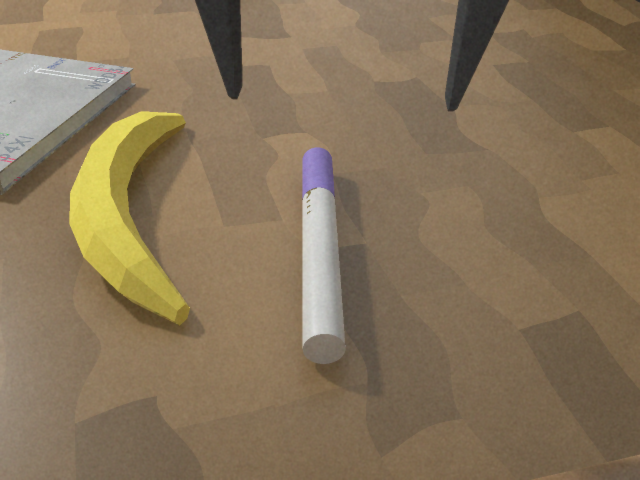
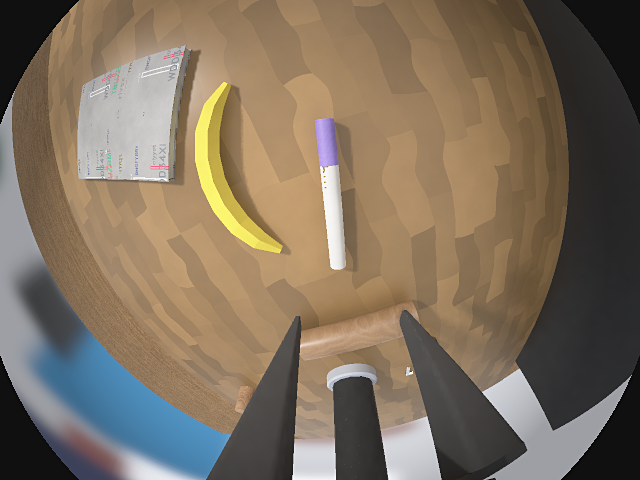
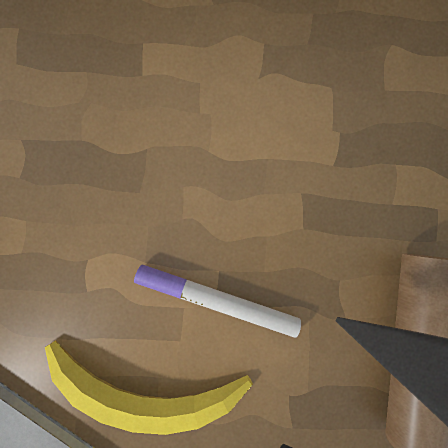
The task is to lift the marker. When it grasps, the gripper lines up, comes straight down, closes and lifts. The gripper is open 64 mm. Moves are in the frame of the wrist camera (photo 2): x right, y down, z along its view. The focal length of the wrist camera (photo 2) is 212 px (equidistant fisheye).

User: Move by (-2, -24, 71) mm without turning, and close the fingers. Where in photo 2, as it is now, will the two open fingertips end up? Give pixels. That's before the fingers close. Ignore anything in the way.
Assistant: (305, 268) and (373, 266)

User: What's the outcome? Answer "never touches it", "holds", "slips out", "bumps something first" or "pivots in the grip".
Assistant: never touches it

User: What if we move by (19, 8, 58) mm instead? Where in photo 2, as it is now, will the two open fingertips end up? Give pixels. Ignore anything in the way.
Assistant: (327, 305) and (396, 301)

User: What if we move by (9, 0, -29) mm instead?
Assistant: (314, 342) and (434, 331)
